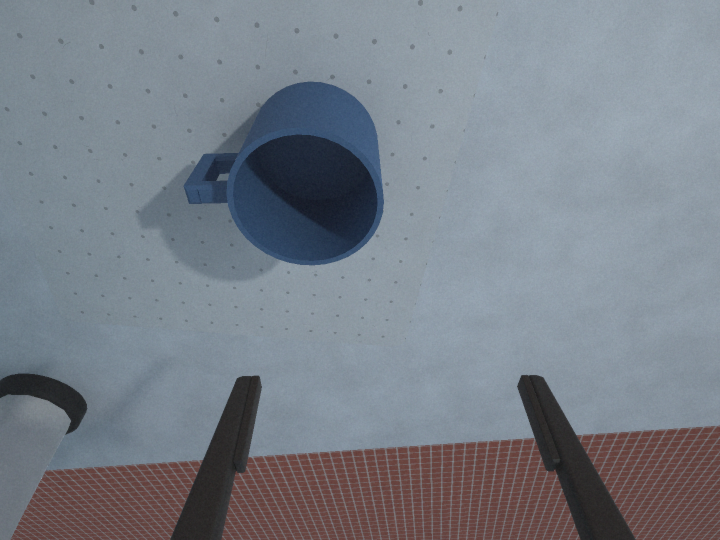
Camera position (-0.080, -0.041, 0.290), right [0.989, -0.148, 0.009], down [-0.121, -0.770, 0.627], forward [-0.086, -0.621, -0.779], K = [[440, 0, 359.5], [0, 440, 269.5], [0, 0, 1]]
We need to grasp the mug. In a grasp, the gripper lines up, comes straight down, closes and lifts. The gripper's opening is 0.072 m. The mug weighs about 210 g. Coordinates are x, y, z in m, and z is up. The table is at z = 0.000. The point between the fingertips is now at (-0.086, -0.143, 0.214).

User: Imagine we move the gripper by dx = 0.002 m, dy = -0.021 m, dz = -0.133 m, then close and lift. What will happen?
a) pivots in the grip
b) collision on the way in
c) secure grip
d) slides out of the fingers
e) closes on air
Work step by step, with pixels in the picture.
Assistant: Open fingertips: (316, 202) and (448, 203)
Their height above the table: 0.081 m
Way in: clear.
Between the pads: nothing. They close 0.003 m short of it.
Answer: e

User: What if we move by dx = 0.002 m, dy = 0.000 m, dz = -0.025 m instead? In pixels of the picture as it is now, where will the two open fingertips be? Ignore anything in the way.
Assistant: (279, 315) and (502, 315)

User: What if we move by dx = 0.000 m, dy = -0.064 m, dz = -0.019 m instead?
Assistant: (314, 440) and (493, 439)

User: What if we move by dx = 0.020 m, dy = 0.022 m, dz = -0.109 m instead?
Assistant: (332, 139) and (496, 140)

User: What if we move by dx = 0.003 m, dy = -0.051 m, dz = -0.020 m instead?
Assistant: (315, 417) and (501, 416)

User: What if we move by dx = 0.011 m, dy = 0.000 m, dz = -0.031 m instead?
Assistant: (307, 300) and (524, 300)

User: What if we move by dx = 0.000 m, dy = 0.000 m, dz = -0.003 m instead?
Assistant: (262, 371) and (515, 370)

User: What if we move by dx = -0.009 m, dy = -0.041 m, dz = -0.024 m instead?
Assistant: (279, 397) and (468, 397)
